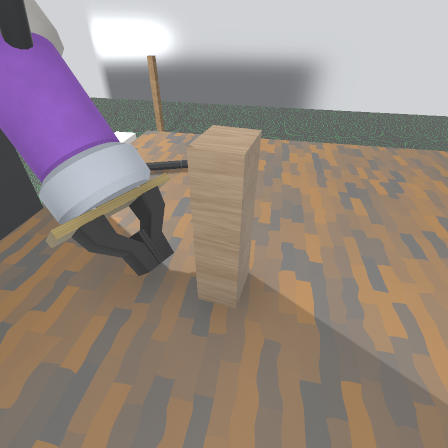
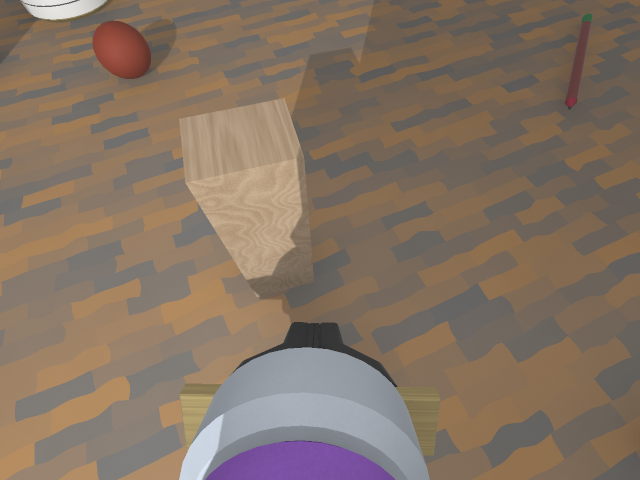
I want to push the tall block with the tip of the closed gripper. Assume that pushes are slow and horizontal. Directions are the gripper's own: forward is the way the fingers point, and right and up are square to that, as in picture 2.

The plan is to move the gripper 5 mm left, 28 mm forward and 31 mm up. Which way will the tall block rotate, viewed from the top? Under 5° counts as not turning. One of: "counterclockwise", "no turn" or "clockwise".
counterclockwise

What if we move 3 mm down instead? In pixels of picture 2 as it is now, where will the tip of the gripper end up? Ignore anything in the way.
[314, 345]

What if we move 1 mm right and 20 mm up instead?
[316, 304]
